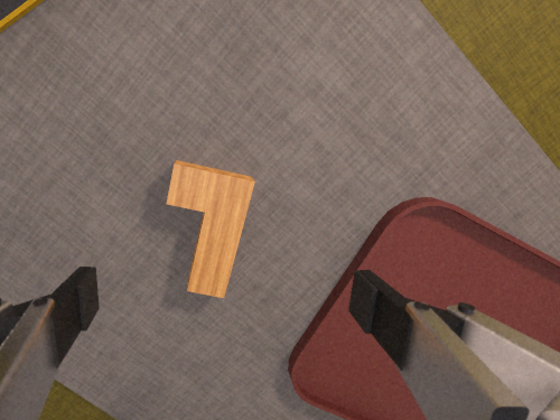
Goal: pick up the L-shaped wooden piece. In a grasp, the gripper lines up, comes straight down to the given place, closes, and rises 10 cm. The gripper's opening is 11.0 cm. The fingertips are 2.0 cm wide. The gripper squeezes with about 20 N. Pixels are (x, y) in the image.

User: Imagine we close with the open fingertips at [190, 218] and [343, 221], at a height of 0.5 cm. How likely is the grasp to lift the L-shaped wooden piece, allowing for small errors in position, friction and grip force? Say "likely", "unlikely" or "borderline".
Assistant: borderline
